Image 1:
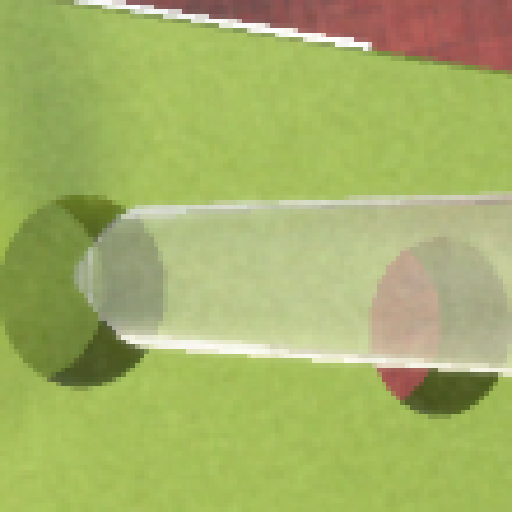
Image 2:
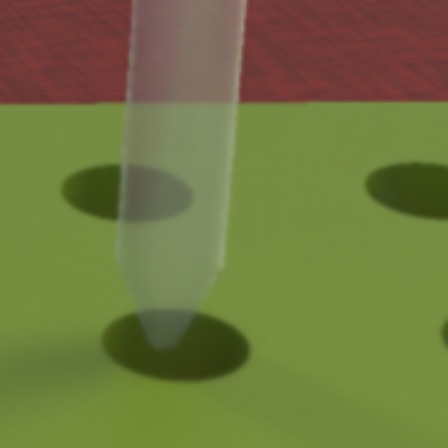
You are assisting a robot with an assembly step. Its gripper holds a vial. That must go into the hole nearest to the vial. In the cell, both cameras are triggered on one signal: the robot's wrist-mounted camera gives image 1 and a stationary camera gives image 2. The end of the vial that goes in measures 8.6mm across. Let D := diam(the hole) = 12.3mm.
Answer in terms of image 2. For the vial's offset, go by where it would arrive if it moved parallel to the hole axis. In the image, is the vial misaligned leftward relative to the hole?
Yes
